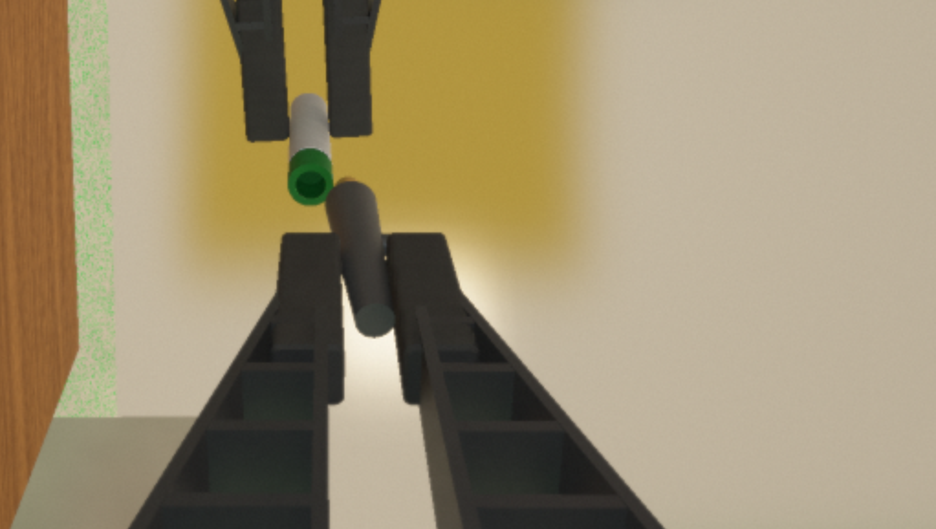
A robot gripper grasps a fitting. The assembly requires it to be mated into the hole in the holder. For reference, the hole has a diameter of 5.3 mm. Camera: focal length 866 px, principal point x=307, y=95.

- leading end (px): x=347, y=188
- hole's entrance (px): x=310, y=185
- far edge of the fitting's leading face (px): x=348, y=199
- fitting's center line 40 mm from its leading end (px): x=374, y=319
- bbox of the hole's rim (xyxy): [295, 171, 325, 198]
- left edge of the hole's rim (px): x=295, y=186
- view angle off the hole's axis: 24°
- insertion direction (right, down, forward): [-0.01, -0.31, 0.95]
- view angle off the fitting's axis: 26°
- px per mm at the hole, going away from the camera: 5.2
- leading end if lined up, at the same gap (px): x=310, y=188
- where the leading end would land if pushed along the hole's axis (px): x=346, y=185
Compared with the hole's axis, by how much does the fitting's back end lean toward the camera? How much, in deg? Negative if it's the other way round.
-1
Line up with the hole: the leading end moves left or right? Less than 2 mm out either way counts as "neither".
left
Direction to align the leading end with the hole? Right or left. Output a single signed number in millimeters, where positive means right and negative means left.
-6.3
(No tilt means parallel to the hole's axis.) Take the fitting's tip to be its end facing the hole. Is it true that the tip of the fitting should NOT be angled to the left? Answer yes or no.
yes
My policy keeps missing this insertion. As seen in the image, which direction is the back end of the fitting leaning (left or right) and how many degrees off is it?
Right, 2 degrees
